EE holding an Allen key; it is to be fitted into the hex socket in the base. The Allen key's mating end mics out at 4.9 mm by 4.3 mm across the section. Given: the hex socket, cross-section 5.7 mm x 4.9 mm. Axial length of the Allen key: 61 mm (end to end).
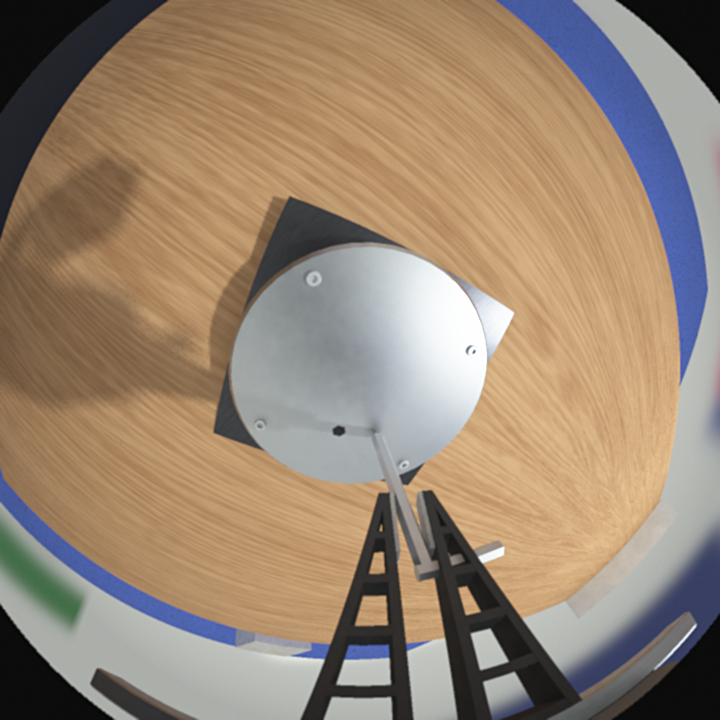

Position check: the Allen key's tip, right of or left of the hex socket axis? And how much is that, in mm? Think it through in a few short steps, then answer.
Leading end at (377, 436), hex socket at (338, 431)
Gap along the axis ≈ 2.3 mm
Pushed straight in, it lands at (376, 433)
Its miss has a component of 36.0 px right
Scale that way ≈ 2.54 px/mm
Offset = 36.0 / 2.54 = 14.2 mm
Final answer: 14.2 mm right

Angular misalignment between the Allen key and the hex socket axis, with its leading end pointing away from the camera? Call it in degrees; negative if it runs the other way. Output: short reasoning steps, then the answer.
If it were straight, the Allen key would be seen about 39° from end-on
It's seen about 38° from end-on
Its rear end leans 39 - 38 = 1° towards the camera, so its leading end points away from the camera
Final answer: +1

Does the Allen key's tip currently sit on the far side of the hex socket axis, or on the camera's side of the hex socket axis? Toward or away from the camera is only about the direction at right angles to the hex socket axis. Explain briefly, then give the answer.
Leading end at (377, 436), hex socket at (338, 431)
Gap along the axis ≈ 2.3 mm
Pushed straight in, it lands at (376, 433)
Its miss has a component of 10.2 px away from the camera
Scale that way ≈ 2.0 px/mm
Offset = 10.2 / 2.0 = 5.1 mm
Final answer: Far side

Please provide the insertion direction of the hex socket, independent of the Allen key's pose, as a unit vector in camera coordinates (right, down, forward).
[-0.15, -0.36, 0.92]

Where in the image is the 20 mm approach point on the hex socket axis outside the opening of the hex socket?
(343, 466)

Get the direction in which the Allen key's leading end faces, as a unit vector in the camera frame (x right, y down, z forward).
[-0.16, -0.33, 0.93]

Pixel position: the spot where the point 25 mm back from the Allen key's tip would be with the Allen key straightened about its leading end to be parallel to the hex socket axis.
(391, 482)

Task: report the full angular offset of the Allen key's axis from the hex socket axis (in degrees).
2
